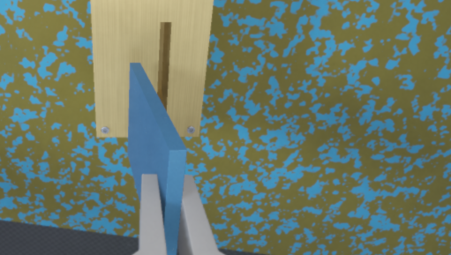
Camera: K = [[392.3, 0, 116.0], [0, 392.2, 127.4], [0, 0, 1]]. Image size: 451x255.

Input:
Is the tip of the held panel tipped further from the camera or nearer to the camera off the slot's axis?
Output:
Further
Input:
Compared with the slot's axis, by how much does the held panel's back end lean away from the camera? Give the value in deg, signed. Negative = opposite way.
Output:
-2
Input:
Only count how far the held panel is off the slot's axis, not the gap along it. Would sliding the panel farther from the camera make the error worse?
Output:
Yes
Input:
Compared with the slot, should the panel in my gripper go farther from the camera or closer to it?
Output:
It should go closer to the camera.
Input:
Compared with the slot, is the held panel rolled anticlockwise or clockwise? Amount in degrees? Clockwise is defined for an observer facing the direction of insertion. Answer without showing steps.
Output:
Clockwise, 1°
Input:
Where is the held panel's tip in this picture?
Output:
[133, 110]
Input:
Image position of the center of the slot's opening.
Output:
[163, 71]
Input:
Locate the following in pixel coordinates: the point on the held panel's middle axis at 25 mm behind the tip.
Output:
[140, 130]
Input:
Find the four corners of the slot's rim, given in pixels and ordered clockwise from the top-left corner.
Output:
[160, 22], [171, 21], [166, 115], [156, 115]
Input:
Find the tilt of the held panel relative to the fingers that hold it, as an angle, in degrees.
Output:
7°
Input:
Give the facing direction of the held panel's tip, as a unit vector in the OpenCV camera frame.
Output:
[-0.10, -0.44, 0.89]
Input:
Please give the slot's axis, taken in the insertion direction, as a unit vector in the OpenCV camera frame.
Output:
[0.02, -0.50, 0.87]
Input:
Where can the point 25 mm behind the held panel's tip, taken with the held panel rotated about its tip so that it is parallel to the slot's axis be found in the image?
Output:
[134, 133]
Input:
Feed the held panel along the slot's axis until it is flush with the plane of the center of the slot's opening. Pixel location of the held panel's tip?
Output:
[133, 100]
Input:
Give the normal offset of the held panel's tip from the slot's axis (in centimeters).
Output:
2.51 cm
